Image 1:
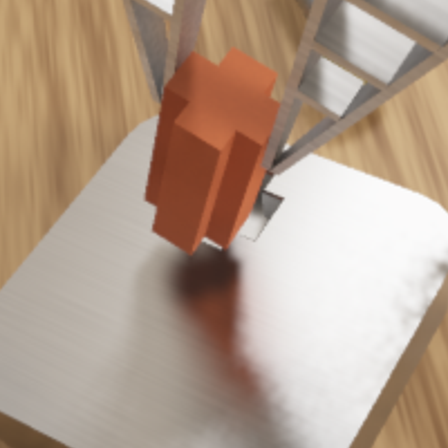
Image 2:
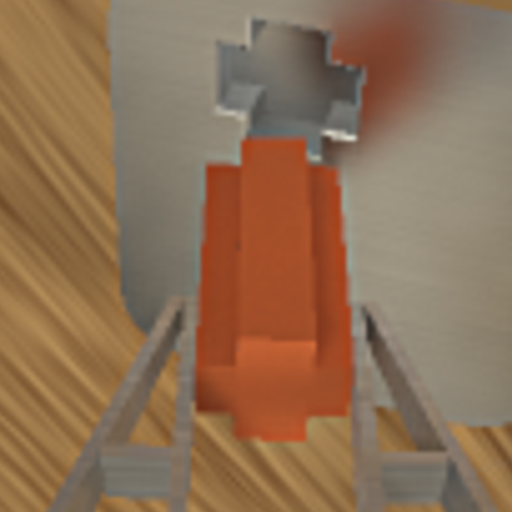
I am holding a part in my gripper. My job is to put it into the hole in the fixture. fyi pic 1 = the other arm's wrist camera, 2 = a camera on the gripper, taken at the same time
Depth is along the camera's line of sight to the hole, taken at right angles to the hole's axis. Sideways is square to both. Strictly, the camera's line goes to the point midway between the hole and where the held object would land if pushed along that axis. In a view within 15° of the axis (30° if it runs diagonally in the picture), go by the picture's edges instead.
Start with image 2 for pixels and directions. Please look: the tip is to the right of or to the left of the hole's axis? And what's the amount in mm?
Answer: 4 mm right
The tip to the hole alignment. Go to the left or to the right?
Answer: left
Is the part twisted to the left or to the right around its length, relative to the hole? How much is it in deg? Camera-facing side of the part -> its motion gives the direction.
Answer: 0°
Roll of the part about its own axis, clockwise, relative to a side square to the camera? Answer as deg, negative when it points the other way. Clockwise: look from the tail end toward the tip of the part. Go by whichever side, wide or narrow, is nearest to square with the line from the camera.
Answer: 3
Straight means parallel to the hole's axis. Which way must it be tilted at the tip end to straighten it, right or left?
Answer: right
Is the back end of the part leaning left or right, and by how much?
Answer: Right, 17°
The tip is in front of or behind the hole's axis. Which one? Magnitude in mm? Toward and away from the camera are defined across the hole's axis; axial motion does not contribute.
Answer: 9 mm behind
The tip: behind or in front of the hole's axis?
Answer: behind
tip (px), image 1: [196, 208]
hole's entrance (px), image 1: [223, 200]
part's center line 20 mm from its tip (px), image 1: [212, 150]
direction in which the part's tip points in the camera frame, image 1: [-0.19, 0.41, 0.89]
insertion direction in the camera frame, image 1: [0.06, 0.57, 0.82]
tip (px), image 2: [271, 189]
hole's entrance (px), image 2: [285, 91]
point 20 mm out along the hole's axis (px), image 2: [240, 174]
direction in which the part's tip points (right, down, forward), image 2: [0.03, -0.60, 0.80]
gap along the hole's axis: 9 mm
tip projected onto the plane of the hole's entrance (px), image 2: [290, 151]
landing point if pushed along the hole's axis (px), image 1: [202, 239]
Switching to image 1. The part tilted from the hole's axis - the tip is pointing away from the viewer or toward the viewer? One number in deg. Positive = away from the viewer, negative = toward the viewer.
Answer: 12
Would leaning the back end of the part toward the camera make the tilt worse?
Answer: Yes
